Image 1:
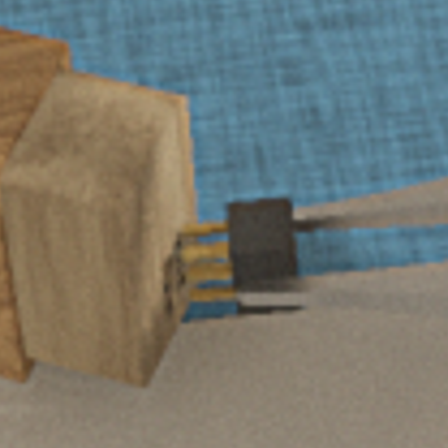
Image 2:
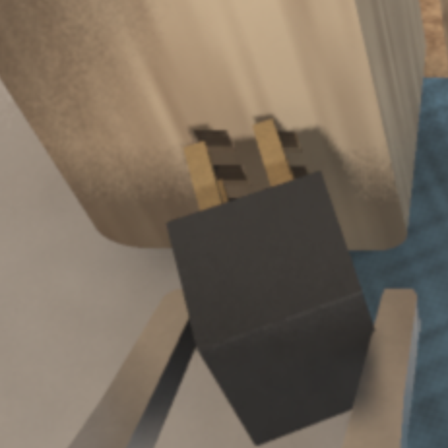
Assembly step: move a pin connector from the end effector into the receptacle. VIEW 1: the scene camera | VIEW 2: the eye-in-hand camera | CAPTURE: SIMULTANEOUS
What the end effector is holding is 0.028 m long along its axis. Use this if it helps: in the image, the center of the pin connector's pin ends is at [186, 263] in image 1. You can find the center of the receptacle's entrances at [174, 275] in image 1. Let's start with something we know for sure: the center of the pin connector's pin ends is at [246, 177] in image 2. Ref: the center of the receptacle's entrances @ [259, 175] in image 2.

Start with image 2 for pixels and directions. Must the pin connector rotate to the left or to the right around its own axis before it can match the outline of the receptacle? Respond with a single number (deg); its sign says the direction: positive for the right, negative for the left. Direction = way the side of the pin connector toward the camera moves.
1
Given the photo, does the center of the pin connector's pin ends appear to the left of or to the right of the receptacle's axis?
left
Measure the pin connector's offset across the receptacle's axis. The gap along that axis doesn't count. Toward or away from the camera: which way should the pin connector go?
Away from the camera
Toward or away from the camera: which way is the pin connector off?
Toward the camera
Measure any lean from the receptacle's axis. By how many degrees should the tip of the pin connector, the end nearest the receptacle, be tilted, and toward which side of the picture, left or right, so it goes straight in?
21° to the right
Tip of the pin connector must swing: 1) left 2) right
2
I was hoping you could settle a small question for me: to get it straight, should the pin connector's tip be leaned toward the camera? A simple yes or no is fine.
Yes
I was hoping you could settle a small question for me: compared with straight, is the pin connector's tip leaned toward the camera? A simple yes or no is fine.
No
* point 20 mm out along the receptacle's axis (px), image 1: [247, 294]
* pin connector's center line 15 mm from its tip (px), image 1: [245, 258]
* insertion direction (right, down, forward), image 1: [-0.94, -0.23, 0.25]
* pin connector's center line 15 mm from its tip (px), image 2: [276, 277]
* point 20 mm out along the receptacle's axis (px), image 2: [232, 321]
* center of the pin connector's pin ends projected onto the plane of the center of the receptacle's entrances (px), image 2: [251, 151]
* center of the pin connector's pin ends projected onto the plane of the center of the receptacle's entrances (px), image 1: [173, 260]
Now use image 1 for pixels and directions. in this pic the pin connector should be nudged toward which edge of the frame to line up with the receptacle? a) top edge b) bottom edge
b
